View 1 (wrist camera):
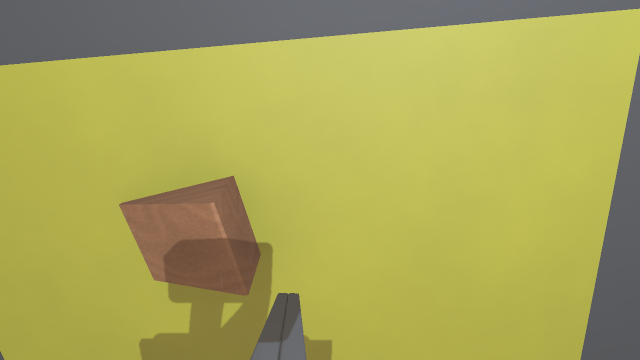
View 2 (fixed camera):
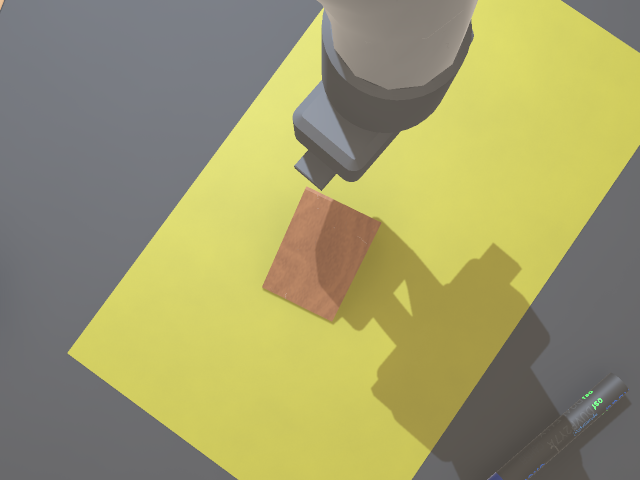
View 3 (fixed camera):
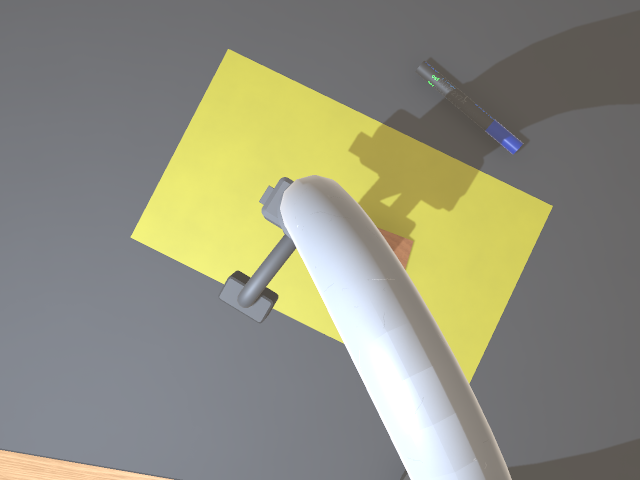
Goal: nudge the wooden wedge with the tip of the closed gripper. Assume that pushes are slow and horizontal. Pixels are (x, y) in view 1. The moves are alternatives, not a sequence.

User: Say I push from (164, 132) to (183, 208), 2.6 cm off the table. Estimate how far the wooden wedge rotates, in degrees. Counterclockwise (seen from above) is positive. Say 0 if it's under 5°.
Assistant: 0

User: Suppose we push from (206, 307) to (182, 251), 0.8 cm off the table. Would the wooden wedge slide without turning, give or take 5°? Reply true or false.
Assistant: false

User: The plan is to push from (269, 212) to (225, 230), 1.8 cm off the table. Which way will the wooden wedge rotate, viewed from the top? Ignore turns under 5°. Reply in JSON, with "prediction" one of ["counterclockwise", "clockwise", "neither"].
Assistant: {"prediction": "neither"}
